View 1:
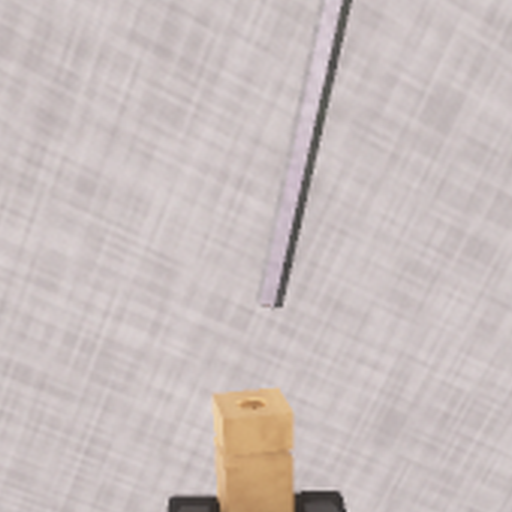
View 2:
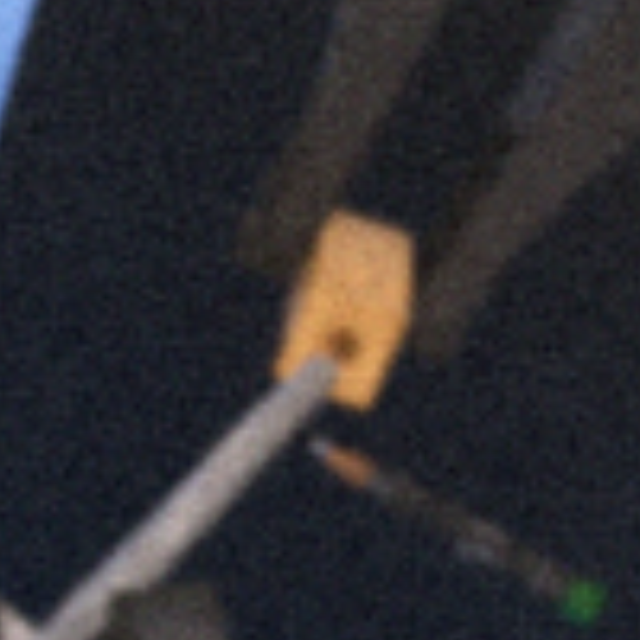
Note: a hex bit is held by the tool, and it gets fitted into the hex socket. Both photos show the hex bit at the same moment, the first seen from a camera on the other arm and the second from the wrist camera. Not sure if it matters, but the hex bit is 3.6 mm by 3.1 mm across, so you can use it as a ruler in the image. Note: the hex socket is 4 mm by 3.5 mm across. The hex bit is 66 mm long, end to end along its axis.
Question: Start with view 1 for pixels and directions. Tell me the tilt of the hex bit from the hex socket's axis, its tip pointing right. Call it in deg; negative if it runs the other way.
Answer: -14
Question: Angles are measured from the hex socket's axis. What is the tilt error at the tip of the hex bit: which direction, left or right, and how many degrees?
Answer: Left, 14°
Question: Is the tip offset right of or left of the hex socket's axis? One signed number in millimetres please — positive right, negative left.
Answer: 2.5
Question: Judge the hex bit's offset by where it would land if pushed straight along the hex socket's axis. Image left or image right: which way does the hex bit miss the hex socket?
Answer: Image right
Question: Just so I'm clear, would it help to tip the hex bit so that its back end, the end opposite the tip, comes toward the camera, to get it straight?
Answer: Yes
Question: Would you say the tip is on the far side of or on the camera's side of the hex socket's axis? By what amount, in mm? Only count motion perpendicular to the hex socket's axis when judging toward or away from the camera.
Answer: Camera's side, 2.1 mm
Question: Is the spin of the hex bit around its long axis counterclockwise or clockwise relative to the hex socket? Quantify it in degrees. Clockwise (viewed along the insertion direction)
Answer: Can't tell exactly from this view: somewhere between 11 deg clockwise and 32 deg counterclockwise. A closer look or another angle would help.
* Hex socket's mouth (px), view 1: (251, 402)
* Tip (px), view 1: (268, 305)
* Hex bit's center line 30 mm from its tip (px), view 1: (327, 38)
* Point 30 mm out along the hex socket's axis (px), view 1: (245, 164)
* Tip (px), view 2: (323, 370)
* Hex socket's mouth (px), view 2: (341, 347)
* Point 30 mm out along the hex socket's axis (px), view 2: (324, 476)
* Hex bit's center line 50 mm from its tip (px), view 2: (111, 594)
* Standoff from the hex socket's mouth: 13.7 mm
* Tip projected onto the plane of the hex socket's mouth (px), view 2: (330, 317)
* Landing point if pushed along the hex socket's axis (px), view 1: (270, 407)
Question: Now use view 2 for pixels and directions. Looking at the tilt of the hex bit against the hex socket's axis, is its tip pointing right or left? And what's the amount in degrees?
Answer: Right, 15 deg
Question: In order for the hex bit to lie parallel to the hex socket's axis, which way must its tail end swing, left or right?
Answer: Right
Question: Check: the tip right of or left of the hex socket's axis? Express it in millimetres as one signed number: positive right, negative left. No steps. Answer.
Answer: -1.4
